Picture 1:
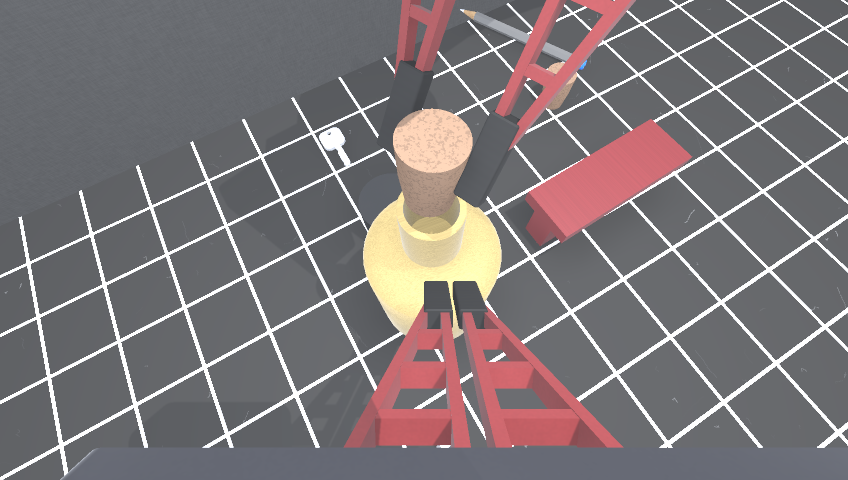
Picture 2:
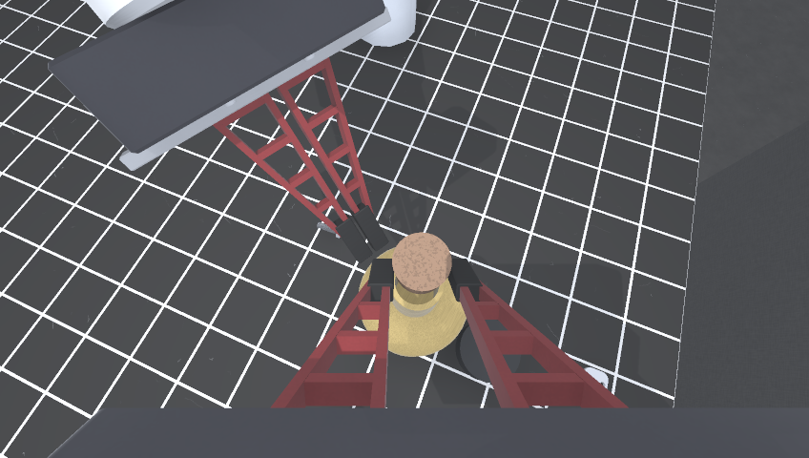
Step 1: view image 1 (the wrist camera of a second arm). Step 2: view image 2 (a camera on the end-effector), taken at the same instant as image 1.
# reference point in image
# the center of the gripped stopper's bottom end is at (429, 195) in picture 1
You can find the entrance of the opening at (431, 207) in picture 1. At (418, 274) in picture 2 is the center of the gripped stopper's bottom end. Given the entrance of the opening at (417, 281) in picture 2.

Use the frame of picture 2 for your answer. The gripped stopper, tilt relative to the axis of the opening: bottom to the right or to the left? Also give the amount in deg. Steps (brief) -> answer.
Bottom at (418, 274)
30 mm back along its center line: (421, 262)
If it were straight, that would be at (422, 258)
The difference has a component of 1.0 px to the left
At about 2.39 px/mm, that's 1.0 / 2.39 = 0.4 mm
Its top leans asin(0.4 / 30) = 1° that way, so its bottom points to the right
=> Right, 1°
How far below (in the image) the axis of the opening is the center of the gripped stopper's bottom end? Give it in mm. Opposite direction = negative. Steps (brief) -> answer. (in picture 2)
Bottom at (418, 274), opening at (417, 281)
Gap along the axis ≈ 12.4 mm
Pushed straight in, it lands at (417, 279)
Its miss has a component of 2.4 px toward the top of the picture
Scale that way ≈ 1.86 px/mm
Offset = 2.4 / 1.86 = 1.3 mm
=> -1.3
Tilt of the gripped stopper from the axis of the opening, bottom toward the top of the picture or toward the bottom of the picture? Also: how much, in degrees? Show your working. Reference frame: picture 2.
Bottom at (418, 274)
30 mm back along its center line: (421, 262)
If it were straight, that would be at (422, 258)
The difference has a component of 3.9 px toward the bottom of the picture
At about 2.33 px/mm, that's 3.9 / 2.33 = 1.7 mm
Its top leans asin(1.7 / 30) = 3° that way, so its bottom points toward the top of the picture
=> Up, 3°
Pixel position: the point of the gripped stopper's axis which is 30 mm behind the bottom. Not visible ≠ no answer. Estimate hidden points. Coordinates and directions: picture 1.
(432, 144)
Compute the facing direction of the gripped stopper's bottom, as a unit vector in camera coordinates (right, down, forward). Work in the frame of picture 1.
[-0.02, 0.41, 0.91]
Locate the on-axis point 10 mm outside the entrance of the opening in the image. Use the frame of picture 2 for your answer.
(418, 277)
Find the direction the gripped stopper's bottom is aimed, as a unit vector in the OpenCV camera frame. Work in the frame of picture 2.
[0.02, 0.31, 0.95]
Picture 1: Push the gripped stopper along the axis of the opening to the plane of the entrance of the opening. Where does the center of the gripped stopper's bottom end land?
(429, 209)
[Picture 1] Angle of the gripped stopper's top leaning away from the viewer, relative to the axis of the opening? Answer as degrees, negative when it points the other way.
2
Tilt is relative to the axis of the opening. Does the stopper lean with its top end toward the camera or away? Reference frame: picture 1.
away
